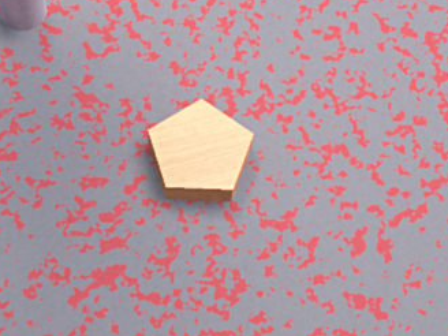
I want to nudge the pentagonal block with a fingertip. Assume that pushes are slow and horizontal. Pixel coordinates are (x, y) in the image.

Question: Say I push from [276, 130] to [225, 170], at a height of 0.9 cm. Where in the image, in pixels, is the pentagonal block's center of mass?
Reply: [200, 153]

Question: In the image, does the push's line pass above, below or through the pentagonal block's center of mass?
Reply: Below it

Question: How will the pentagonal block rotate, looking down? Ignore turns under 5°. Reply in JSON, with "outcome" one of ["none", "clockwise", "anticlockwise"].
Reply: {"outcome": "clockwise"}
